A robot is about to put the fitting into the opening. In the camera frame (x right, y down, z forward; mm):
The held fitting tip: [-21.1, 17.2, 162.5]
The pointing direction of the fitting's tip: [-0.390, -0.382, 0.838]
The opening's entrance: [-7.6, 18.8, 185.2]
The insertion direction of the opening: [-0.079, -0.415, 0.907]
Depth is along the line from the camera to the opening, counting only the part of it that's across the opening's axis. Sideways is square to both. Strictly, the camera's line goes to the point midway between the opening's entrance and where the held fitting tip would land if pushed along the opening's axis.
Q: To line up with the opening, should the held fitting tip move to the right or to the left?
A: Right
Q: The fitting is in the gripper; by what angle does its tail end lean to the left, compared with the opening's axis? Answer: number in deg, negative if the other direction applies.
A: -18
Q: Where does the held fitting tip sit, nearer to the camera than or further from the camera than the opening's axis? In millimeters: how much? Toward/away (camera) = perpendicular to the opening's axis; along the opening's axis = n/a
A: 10.6 mm nearer
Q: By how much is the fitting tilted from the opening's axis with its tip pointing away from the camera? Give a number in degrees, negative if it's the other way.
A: 1
